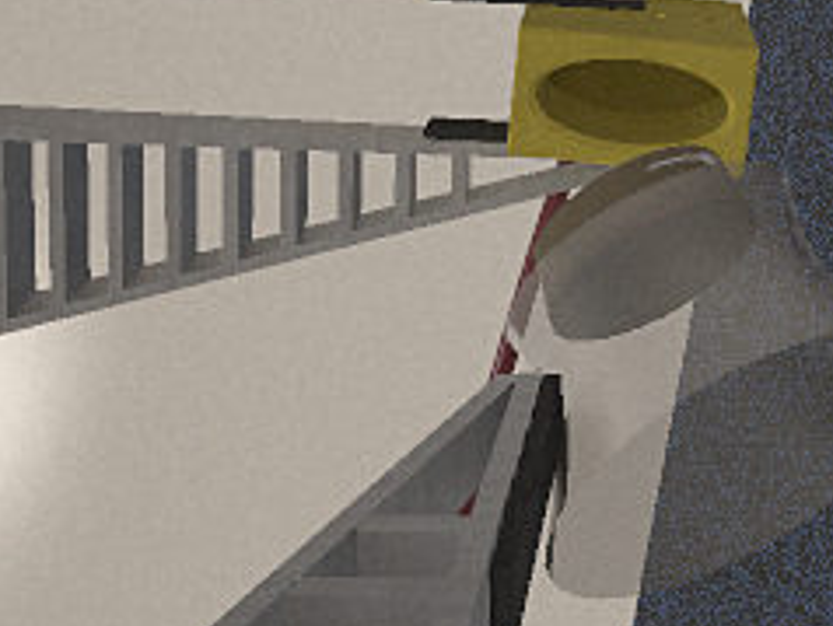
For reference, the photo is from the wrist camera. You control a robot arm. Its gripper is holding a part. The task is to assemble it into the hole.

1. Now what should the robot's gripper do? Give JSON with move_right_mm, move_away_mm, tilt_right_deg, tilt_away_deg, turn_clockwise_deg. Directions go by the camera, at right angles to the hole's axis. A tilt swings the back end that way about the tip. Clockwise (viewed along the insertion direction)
{"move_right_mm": 0.6, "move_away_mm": -5.8, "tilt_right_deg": -9, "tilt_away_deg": -1, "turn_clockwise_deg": 35}

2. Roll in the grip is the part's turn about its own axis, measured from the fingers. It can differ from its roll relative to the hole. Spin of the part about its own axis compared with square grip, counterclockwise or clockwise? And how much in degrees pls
28° counterclockwise
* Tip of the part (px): x=626, y=205
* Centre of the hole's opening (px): x=632, y=103
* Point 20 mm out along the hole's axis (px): x=632, y=147
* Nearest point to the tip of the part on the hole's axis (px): x=632, y=156
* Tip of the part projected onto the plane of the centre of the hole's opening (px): x=627, y=147
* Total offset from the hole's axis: 6 mm
